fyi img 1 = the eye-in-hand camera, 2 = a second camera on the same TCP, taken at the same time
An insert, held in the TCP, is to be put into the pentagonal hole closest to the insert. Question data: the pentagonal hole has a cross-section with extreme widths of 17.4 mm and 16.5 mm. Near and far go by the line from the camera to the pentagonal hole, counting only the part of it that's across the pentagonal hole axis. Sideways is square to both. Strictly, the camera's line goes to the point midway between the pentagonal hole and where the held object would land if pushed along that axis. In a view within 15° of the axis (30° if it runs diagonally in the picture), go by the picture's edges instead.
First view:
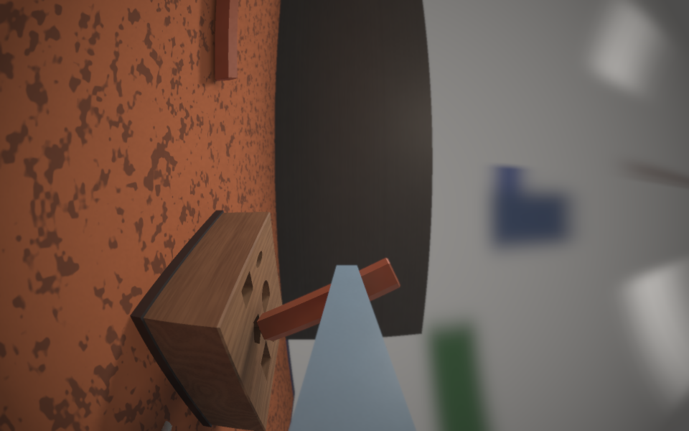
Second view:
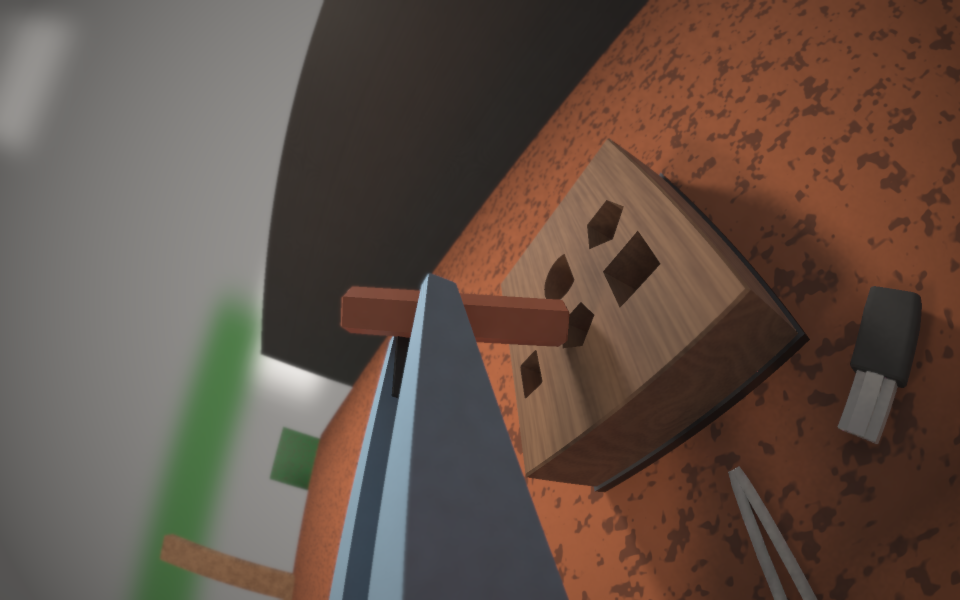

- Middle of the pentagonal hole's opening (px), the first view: [257, 329]
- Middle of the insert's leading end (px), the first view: [265, 328]
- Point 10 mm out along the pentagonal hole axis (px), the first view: [275, 330]
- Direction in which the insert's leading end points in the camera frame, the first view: [-0.89, 0.44, 0.06]
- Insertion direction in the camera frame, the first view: [-1.00, 0.01, -0.05]
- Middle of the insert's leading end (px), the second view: [564, 324]
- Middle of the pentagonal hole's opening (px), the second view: [576, 326]
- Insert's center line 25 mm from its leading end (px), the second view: [489, 320]
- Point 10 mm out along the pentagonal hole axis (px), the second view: [553, 316]
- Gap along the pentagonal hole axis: 4.4 mm
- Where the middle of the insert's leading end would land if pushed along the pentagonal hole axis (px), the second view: [574, 328]
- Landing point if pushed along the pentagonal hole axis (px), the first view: [257, 328]
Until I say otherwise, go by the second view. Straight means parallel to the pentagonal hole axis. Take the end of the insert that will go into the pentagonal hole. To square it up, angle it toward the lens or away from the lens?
Away from the lens
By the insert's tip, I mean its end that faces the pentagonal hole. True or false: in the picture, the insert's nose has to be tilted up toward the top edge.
False
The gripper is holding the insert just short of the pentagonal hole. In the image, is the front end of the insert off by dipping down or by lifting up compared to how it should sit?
up
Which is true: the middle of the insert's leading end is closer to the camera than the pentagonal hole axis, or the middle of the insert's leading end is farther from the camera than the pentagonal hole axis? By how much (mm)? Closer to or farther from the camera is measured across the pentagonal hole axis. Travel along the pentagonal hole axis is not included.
0.7 mm farther
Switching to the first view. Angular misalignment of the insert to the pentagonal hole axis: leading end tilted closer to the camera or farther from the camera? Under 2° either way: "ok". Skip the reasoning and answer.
Farther
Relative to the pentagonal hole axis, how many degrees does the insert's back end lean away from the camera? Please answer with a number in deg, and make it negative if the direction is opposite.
-17
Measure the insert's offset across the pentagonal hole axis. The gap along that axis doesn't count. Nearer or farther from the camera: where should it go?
farther
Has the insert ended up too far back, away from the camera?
No
